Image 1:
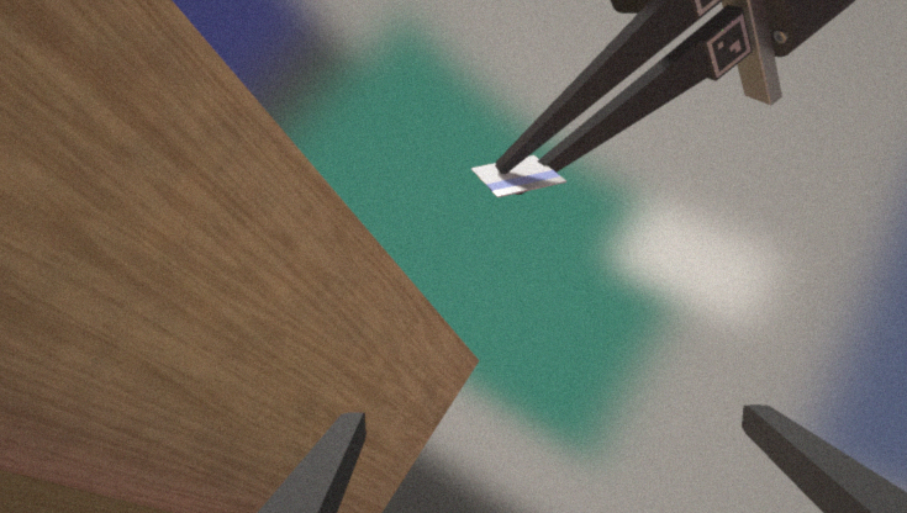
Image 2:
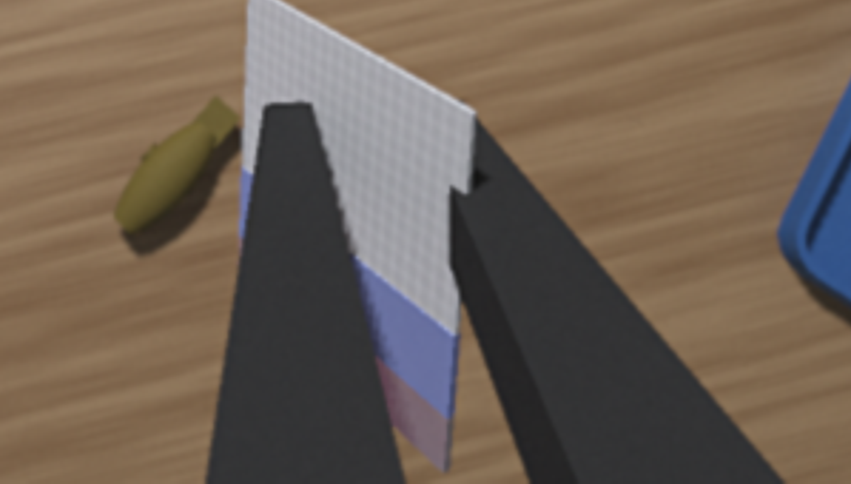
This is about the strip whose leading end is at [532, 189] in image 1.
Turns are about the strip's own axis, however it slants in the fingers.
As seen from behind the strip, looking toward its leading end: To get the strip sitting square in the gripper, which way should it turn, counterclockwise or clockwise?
Clockwise
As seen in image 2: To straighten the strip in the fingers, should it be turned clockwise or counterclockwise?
Clockwise
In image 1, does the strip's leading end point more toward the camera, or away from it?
Toward
